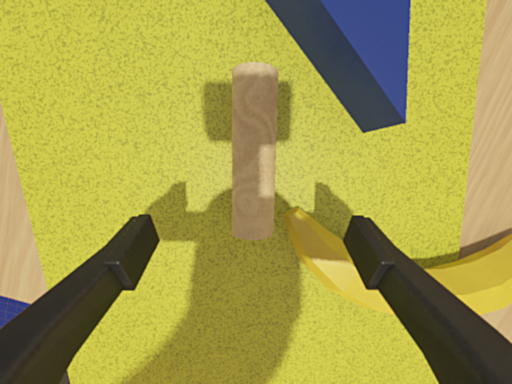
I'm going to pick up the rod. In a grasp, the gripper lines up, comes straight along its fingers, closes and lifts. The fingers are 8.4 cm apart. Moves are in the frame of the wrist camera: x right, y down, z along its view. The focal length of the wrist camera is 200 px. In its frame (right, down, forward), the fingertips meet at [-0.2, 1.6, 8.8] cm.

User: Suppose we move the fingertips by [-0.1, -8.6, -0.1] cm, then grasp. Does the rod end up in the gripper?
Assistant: No.

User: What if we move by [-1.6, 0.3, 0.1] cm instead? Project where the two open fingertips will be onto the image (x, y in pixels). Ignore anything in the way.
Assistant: [120, 233] and [309, 233]

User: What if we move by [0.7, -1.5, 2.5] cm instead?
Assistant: [191, 193] and [339, 193]

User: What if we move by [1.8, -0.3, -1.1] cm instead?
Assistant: [189, 224] and [405, 225]

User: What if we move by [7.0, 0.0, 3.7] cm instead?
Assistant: [298, 217] and [431, 218]

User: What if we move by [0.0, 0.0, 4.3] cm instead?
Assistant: [189, 216] and [316, 216]
